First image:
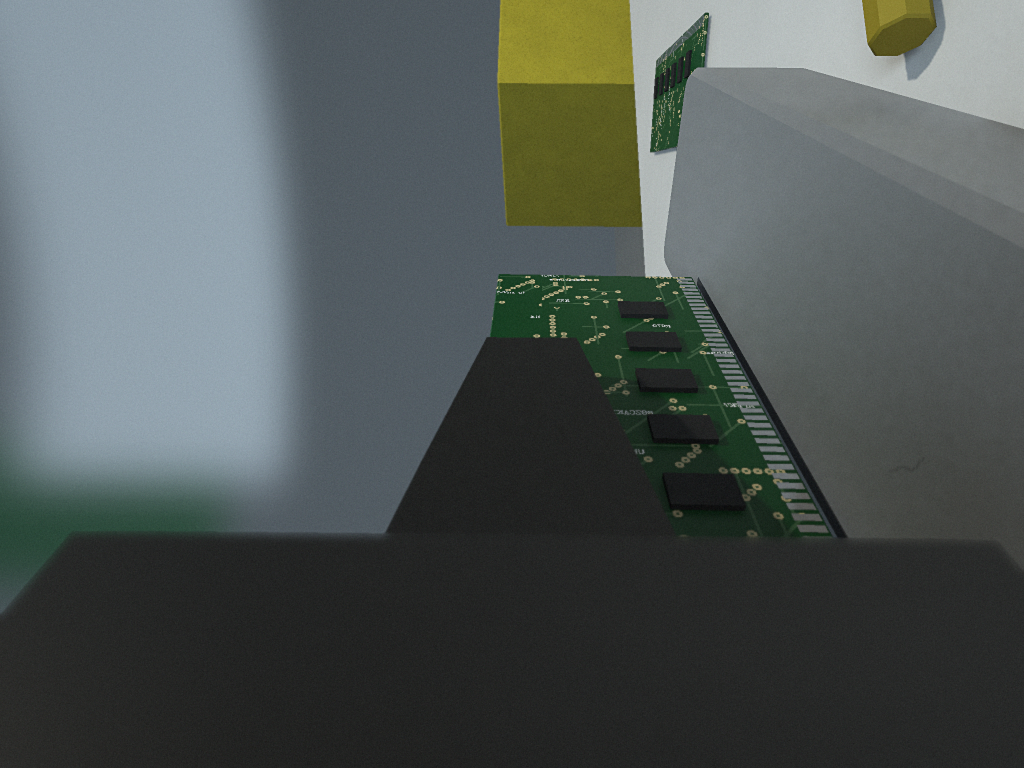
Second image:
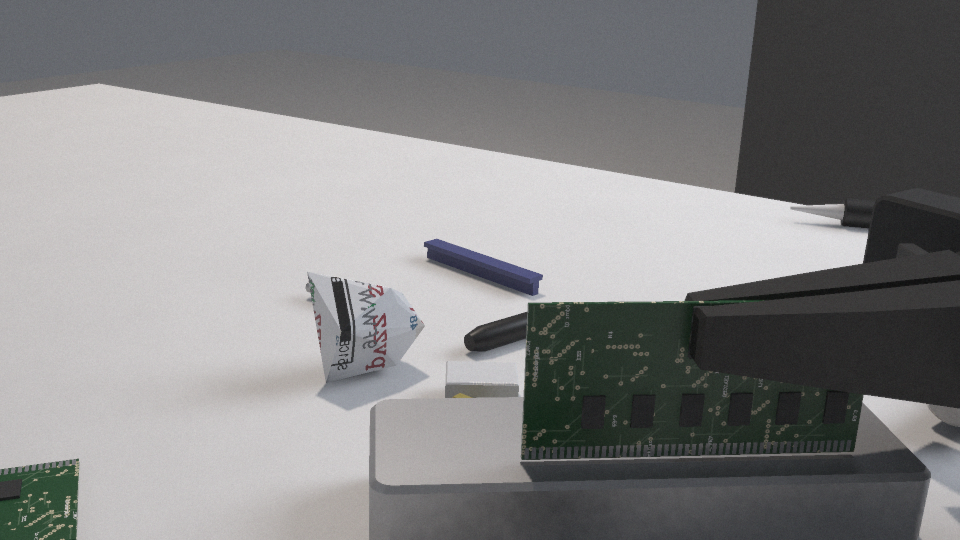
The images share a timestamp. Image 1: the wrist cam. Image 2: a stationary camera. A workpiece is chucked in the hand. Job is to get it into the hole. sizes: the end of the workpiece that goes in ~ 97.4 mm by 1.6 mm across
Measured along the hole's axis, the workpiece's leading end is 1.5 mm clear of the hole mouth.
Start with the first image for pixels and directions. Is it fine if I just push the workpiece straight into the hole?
Yes. It's lined up and straight, so slide it straight in.
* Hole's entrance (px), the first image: [760, 392]
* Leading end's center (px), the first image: [752, 392]
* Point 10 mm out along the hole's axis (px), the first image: [703, 392]
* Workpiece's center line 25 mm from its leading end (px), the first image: [608, 389]
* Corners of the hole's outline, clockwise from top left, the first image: [700, 280], [899, 626], [893, 638], [698, 287]
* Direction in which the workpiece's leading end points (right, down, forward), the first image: [1.00, 0.02, -0.01]
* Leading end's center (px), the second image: [689, 454]
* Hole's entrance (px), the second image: [689, 459]
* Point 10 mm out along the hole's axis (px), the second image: [693, 428]
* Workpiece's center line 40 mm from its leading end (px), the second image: [703, 325]
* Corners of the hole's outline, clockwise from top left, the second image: [527, 461], [844, 454], [847, 458], [528, 465]
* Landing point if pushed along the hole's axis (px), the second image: [689, 459]
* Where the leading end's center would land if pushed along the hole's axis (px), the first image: [760, 392]
